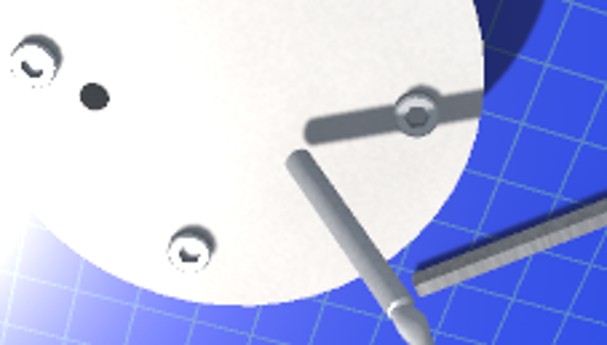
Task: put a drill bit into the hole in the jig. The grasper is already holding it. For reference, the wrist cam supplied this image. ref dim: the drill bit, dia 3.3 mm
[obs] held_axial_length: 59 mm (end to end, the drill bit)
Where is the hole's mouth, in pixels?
(94, 96)

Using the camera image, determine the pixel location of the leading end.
(296, 158)

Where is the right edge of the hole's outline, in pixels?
(109, 100)

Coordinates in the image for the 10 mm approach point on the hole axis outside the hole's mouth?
(80, 131)

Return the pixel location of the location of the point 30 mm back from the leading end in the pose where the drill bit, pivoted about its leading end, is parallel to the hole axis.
(287, 286)

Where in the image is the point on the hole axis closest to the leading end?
(89, 108)

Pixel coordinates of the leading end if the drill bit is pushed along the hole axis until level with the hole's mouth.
(297, 145)

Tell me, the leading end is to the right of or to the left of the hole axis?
Right

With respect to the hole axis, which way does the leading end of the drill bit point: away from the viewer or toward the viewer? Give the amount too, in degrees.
Toward, 9°

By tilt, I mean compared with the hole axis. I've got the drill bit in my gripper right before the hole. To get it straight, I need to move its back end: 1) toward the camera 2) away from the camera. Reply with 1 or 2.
1
